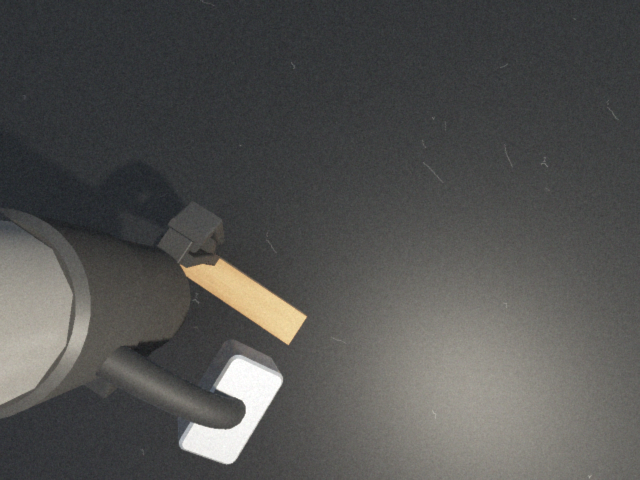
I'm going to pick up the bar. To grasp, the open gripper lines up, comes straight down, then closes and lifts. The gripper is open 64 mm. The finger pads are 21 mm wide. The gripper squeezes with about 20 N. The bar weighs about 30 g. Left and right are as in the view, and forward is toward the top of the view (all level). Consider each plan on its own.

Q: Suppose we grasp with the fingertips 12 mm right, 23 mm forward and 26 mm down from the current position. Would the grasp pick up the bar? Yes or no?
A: Yes

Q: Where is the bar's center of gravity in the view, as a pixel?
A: (233, 286)

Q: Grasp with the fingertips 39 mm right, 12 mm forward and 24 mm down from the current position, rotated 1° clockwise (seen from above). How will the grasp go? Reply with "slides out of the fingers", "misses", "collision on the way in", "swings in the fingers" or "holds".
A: holds

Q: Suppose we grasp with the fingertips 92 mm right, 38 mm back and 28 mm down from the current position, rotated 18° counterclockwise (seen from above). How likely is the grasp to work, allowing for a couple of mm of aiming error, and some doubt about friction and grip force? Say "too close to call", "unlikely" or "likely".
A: unlikely

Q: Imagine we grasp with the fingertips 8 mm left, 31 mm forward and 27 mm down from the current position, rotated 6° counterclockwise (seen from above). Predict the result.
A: It's held firmly, and lifts cleanly.

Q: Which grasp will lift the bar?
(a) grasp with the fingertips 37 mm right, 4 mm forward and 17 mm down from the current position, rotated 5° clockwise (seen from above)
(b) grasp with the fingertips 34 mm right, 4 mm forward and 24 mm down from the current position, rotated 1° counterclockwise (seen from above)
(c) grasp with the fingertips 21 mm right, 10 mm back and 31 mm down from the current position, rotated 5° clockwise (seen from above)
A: (b)

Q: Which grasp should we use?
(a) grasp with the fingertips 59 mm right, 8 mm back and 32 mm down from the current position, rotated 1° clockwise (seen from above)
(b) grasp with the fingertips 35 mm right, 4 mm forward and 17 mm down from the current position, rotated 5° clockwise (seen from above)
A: (a)
